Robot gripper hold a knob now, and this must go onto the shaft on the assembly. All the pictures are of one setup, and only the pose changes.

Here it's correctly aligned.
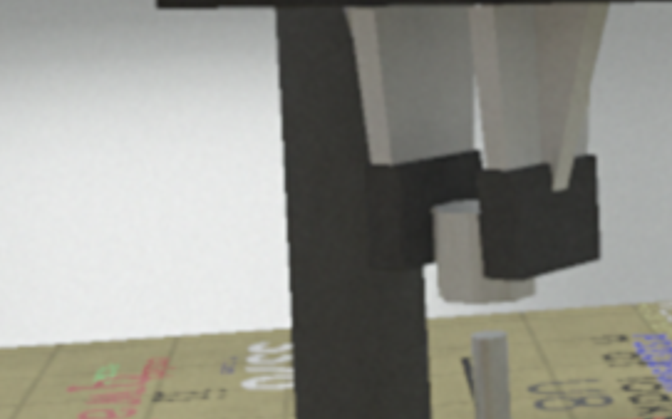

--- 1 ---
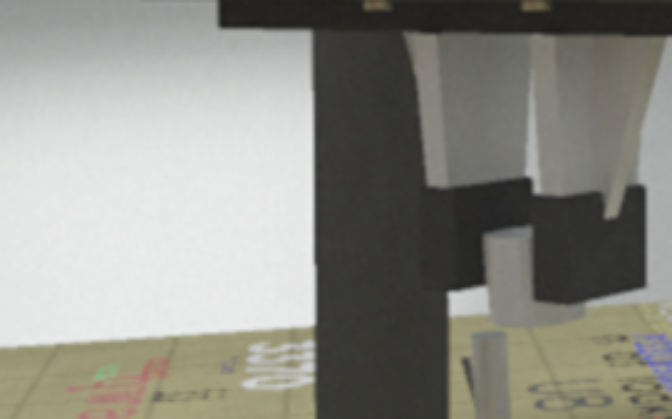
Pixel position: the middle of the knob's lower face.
[538, 319]
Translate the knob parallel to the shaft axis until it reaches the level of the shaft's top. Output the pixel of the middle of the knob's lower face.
[538, 323]
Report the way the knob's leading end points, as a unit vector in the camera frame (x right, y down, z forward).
[0.08, 1.00, 0.01]
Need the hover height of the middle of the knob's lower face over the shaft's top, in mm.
0.5 mm

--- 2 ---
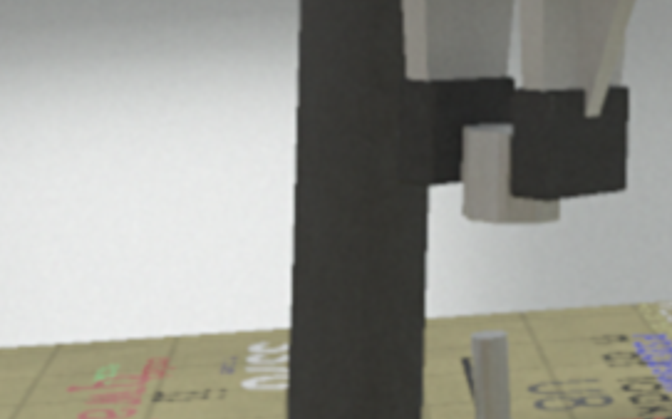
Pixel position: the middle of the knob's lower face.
[510, 218]
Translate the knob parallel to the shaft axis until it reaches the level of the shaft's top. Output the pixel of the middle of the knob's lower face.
[515, 328]
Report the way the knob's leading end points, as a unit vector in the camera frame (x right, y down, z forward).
[-0.03, 1.00, 0.04]
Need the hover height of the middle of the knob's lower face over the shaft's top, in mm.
19.0 mm

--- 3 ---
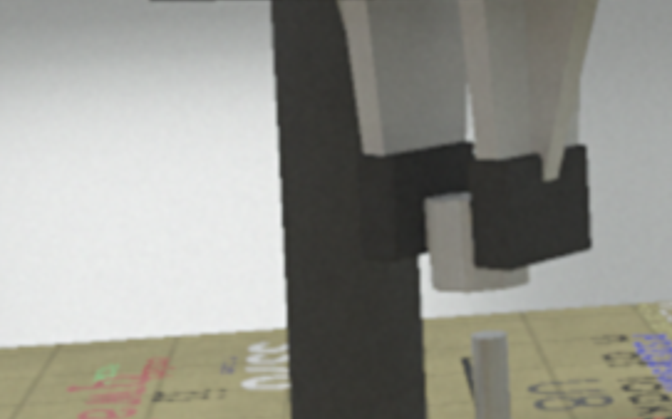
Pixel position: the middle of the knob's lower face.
[480, 286]
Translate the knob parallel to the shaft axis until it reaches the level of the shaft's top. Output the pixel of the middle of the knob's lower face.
[483, 333]
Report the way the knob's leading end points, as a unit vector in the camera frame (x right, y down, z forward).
[0.07, 1.00, 0.00]
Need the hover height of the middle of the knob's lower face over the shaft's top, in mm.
8.1 mm

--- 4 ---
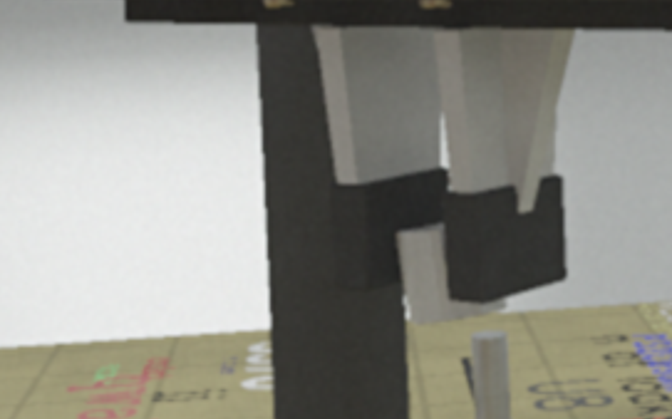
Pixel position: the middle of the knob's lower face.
[459, 315]
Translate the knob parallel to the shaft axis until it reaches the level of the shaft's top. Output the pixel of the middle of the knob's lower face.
[460, 335]
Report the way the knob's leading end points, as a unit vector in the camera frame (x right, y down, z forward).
[0.15, 0.99, -0.04]
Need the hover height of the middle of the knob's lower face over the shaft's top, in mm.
3.4 mm

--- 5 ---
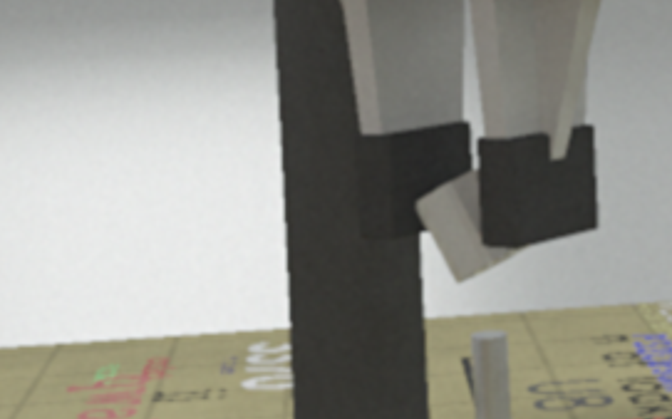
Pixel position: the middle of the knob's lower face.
[500, 261]
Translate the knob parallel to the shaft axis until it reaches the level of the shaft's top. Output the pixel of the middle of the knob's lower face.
[503, 330]
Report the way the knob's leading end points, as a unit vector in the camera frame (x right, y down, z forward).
[0.47, 0.87, -0.13]
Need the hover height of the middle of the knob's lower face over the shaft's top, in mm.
11.9 mm

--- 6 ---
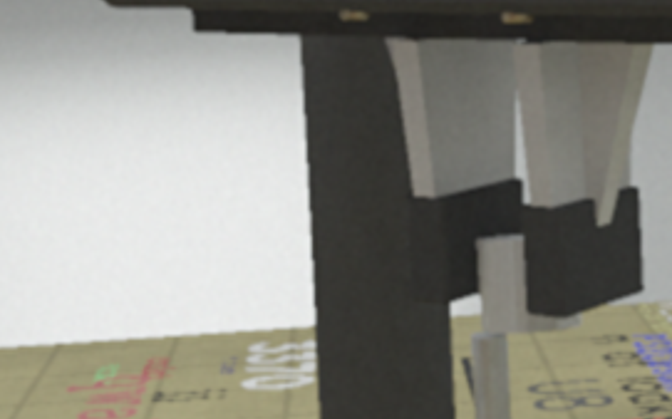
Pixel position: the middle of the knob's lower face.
[531, 328]
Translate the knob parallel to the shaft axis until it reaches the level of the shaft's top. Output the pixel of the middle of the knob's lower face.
[531, 334]
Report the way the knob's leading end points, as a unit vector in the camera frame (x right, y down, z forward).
[0.05, 1.00, -0.05]
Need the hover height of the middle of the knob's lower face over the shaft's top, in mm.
0.9 mm

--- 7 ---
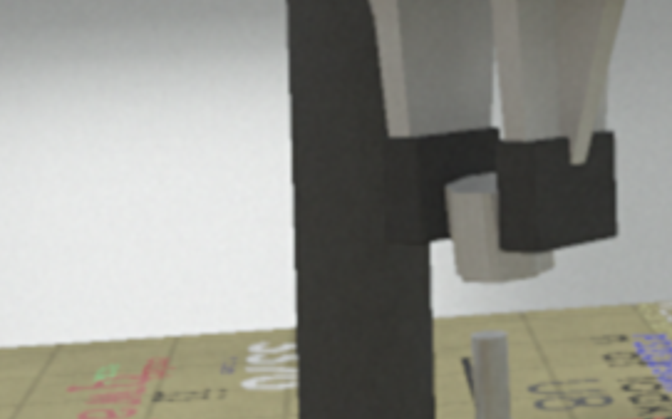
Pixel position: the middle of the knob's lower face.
[505, 271]
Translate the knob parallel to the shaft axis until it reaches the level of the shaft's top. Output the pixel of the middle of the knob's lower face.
[508, 336]
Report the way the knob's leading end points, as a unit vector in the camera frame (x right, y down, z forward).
[0.10, 0.99, 0.12]
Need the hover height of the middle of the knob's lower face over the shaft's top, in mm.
11.1 mm
